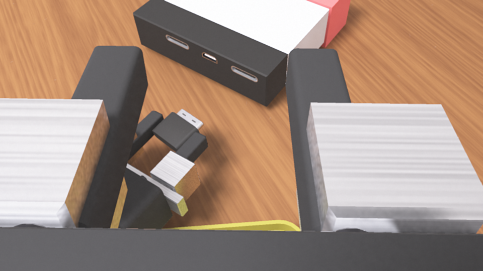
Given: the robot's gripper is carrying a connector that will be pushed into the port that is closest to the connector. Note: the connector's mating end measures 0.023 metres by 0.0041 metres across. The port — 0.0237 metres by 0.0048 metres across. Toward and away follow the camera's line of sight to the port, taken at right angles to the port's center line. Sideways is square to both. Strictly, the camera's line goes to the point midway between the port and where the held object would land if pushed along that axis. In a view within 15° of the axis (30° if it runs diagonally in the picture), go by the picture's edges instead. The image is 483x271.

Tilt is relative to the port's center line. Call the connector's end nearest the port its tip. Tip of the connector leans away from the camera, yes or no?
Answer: No
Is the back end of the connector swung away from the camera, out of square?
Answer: Yes
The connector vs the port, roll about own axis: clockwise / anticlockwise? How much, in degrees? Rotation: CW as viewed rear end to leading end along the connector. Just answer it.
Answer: Anticlockwise, 5°
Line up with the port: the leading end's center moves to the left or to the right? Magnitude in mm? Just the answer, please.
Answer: Right, 5.2 mm
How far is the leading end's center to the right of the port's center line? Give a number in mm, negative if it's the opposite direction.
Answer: -5.2
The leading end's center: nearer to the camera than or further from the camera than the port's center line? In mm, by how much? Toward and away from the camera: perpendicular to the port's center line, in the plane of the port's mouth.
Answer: Nearer, 0.7 mm
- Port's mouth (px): (244, 73)
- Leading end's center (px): (192, 116)
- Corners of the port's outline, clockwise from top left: (231, 65), (256, 77), (256, 82), (232, 70)
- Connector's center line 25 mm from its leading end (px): (167, 140)
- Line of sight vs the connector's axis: 74°
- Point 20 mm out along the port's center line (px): (229, 89)
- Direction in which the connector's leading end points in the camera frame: [0.66, -0.68, 0.32]
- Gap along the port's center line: 58.1 mm
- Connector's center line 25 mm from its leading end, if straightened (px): (169, 140)
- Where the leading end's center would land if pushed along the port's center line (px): (239, 68)
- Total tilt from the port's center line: 10°
